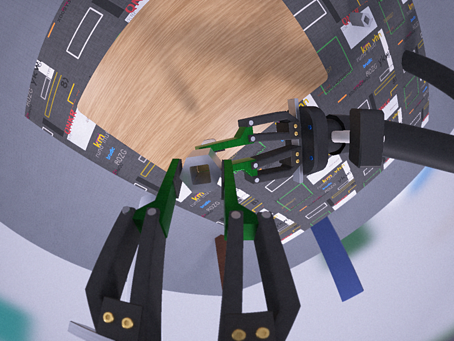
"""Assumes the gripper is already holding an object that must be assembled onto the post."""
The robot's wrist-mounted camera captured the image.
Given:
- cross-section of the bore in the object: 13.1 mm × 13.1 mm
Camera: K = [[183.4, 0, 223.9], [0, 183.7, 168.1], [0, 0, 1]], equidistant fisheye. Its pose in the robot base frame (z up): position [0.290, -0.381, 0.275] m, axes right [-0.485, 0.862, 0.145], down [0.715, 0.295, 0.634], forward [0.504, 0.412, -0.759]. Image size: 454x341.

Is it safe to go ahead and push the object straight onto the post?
Yes. It's lined up and straight, so guide it straight on.
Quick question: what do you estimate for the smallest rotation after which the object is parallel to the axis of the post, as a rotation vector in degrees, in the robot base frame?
[0, 0, 0]
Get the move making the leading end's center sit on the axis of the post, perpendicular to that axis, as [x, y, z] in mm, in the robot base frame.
[0.0, -0.1, 0.0]
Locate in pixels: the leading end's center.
[204, 163]
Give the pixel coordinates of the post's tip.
[204, 163]
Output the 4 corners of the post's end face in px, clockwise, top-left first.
[195, 157], [210, 155], [212, 169], [198, 171]
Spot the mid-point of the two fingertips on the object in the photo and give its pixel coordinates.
[201, 168]
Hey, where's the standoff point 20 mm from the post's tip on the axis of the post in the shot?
[202, 169]
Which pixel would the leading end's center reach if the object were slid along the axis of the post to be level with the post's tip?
[204, 163]
